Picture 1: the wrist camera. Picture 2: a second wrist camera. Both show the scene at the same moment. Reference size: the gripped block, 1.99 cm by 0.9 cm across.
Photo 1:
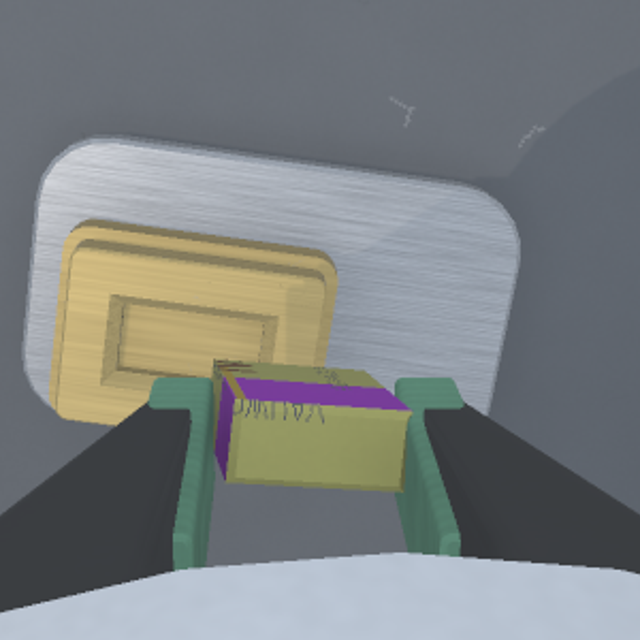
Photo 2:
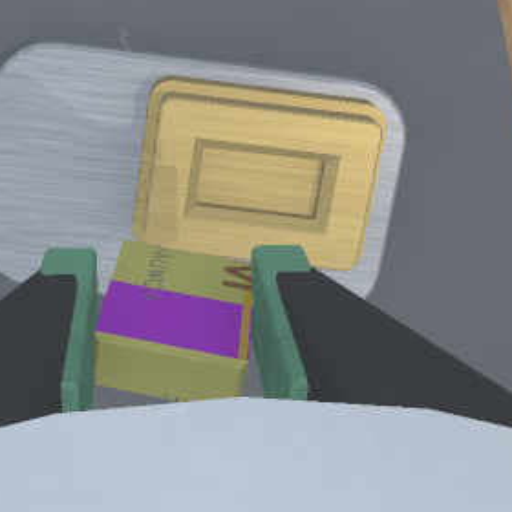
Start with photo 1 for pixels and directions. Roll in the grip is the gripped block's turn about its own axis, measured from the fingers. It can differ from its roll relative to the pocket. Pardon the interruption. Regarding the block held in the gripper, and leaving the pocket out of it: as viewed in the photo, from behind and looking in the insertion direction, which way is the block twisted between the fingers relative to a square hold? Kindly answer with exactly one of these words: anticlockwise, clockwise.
clockwise

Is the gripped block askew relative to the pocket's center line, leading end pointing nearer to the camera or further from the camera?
Further

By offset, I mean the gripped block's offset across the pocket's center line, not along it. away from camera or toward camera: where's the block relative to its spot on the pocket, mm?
toward camera, 5.5 mm

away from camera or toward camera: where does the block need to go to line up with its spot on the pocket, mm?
away from camera, 5.5 mm
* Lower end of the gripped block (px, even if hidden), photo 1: (285, 397)
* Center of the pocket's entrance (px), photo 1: (188, 351)
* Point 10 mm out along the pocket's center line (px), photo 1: (183, 378)
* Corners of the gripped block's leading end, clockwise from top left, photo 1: (218, 364), (355, 374), (349, 430), (212, 421)
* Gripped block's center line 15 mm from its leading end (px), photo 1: (309, 430)
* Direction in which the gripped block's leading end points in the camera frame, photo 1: [-0.17, -0.03, 0.99]
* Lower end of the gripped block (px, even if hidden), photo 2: (186, 272)
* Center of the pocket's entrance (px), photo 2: (261, 187)
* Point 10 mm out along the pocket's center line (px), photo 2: (269, 208)
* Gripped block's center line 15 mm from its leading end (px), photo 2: (173, 340)
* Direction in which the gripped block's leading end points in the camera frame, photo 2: [0.17, -0.40, 0.90]
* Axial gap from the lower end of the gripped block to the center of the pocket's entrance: 25.1 mm
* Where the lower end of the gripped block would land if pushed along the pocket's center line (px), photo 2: (180, 209)
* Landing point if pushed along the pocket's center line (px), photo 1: (282, 326)

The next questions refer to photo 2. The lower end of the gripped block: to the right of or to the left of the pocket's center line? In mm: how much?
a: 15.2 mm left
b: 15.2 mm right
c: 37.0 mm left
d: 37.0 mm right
a
